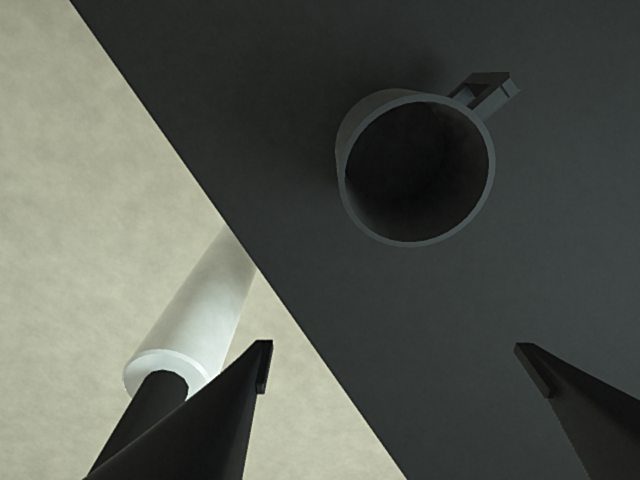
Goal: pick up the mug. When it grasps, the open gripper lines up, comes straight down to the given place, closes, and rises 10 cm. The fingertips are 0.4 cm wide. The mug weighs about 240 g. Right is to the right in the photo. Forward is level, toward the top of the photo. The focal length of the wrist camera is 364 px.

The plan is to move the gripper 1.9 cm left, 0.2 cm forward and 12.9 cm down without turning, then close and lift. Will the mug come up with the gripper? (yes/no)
yes

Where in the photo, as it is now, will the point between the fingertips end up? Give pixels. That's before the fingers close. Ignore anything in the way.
(330, 206)

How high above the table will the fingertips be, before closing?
6.5 cm

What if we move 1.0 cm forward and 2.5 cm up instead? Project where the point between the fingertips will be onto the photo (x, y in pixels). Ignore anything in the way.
(412, 379)

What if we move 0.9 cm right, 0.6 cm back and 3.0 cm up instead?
(447, 443)

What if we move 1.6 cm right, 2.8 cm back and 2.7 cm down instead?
(416, 354)

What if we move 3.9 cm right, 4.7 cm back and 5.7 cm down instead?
(443, 342)
